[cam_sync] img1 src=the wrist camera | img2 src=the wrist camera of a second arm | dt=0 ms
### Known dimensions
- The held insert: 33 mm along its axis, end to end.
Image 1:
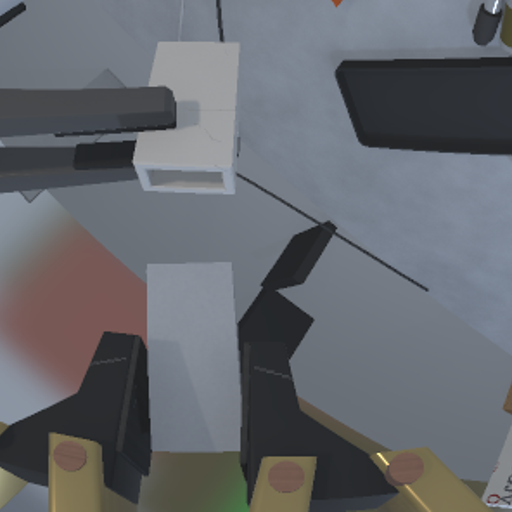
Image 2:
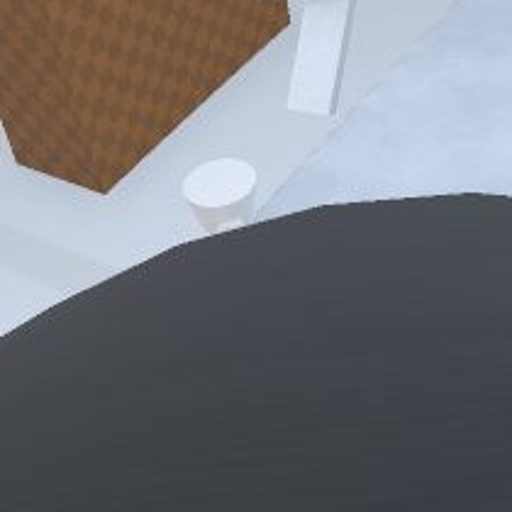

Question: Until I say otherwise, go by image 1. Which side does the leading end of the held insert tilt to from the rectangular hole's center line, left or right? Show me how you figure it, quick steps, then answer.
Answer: Leading end at (190, 266)
30 mm back along its center line: (199, 434)
If it were straight, that would be at (177, 434)
The difference has a component of 22.3 px right
At about 6.49 px/mm, that's 22.3 / 6.49 = 3.4 mm
Its back end leans asin(3.4 / 30) = 7° that way, so its leading end points left
So: Left

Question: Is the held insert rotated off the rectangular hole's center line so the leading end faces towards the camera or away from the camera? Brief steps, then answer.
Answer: If it were straight, the held insert would be seen about 69° from end-on
It's seen about 79° from end-on
Its back end leans 79 - 69 = 10° away from the camera, so its leading end points towards the camera
So: Towards

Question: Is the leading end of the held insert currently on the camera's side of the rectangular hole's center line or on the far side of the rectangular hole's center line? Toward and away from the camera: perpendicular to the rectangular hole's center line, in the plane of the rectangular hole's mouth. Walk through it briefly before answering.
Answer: Image 1: leading end at (190, 266), rectangular hole at (184, 180)
Image 2: leading end at (312, 111), rectangular hole at (399, 304)
Let g be the gap along the axis, d the offset away from image 1's camera, and s the offset to the right in image 1
s ≈ 2.9 mm
In image 1 it looks 15.2 mm out along the axis: 0.86 g + 0.5 d - 0.01 s = 15.2
In image 2 it looks -11.4 mm across the axis (right is positive): 0.98 d + 0.19 s = -11.4
Solving: g = 24.8 mm, d = -12.2 mm
So: Camera's side

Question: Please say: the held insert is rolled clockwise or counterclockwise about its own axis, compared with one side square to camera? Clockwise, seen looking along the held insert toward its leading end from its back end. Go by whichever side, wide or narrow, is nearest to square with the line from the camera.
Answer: Counterclockwise
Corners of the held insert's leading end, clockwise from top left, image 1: (146, 263), (231, 261), (233, 267), (152, 269)
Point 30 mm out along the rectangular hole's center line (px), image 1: (170, 310)
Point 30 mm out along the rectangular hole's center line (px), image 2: (399, 73)
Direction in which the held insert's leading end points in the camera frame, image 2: [-0.18, 0.97, 0.18]
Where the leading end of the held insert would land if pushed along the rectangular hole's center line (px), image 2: (315, 294)
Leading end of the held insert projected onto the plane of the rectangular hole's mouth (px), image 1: (201, 151)

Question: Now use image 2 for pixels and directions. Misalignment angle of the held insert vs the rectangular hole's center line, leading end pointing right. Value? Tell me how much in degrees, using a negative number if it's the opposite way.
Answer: -11

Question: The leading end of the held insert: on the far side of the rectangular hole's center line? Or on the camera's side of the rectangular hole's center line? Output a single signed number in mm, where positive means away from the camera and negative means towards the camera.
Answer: 5.6

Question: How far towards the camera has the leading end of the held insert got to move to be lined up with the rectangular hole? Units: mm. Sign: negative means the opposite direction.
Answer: 5.6

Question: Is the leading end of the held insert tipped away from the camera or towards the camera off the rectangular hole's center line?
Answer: Towards

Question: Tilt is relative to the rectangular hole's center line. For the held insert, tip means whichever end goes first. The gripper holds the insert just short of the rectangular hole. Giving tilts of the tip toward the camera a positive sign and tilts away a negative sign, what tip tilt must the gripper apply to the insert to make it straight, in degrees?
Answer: -4°
